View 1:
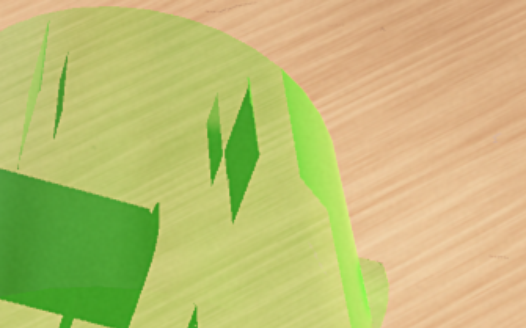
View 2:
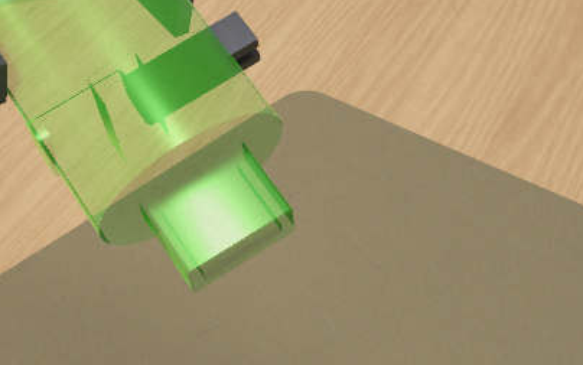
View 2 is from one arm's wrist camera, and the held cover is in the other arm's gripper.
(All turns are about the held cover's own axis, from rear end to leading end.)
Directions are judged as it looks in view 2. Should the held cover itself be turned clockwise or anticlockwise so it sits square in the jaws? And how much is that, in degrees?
17.9° clockwise
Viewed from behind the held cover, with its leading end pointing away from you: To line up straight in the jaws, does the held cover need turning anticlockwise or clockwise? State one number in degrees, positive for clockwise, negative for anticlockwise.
-17.9
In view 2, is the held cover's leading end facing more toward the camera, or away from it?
toward
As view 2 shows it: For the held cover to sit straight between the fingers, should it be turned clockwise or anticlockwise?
clockwise
